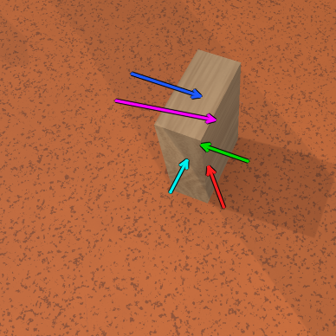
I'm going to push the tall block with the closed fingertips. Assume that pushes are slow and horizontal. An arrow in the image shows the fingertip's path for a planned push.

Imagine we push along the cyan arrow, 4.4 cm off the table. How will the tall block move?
It slides along with almost no turn.
